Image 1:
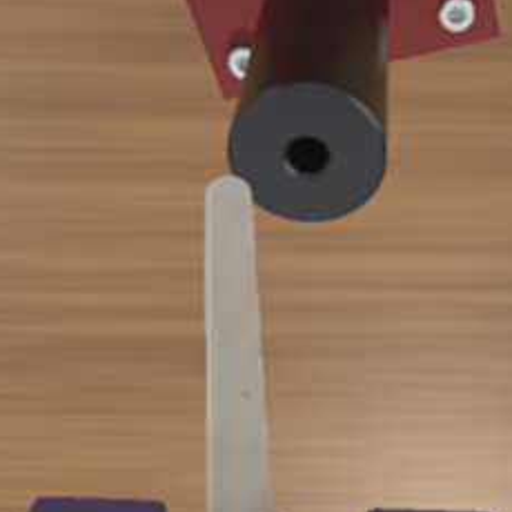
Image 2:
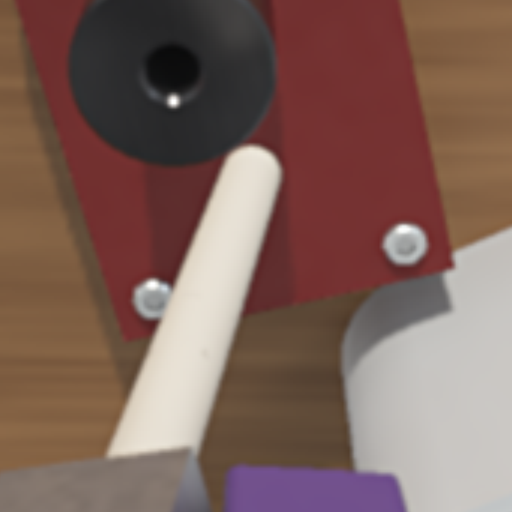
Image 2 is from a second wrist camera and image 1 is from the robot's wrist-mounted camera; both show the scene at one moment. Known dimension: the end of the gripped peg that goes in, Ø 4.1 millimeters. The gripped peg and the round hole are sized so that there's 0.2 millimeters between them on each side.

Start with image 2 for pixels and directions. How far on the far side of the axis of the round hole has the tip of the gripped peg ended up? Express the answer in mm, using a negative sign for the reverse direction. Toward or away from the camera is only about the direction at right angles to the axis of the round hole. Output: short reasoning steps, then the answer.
Image 2: leading end at (252, 173), round hole at (172, 72)
Image 1: leading end at (228, 195), round hole at (307, 157)
Let g be the gap along the axis, d the offset away from image 2's camera, and s the offset to the right in image 2
s ≈ 6.4 mm
In image 2 it looks 6.4 mm out along the axis: 0.33 g + 0.94 d - 0.08 s = 6.4
In image 1 it looks 4.4 mm out along the axis: 0.51 g - 0.86 d + 0.09 s = 4.4
Solving: g = 12.5 mm, d = 3.0 mm
=> 3.0
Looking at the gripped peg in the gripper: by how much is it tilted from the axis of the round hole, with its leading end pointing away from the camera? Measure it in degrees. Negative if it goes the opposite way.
0
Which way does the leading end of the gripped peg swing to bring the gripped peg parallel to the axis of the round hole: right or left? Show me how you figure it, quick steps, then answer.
Leading end at (252, 173)
30 mm back along its center line: (175, 390)
If it were straight, that would be at (256, 400)
The difference has a component of 81.7 px left
At about 19.05 px/mm, that's 81.7 / 19.05 = 4.3 mm
Its rear end leans asin(4.3 / 30) = 8° that way, so its leading end points right
=> left
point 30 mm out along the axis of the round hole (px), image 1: (282, 346)
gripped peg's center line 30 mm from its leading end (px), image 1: (236, 428)
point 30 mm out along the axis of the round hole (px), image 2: (150, 239)
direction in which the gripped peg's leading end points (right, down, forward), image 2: [0.11, -0.37, 0.92]
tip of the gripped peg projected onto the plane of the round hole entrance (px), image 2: (250, 112)
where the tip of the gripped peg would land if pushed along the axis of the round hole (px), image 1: (244, 129)
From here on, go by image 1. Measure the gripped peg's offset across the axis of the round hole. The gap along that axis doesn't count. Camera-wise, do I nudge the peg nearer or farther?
farther
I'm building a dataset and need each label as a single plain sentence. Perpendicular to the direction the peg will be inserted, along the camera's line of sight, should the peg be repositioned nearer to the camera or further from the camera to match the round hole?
It should be repositioned further from the camera.
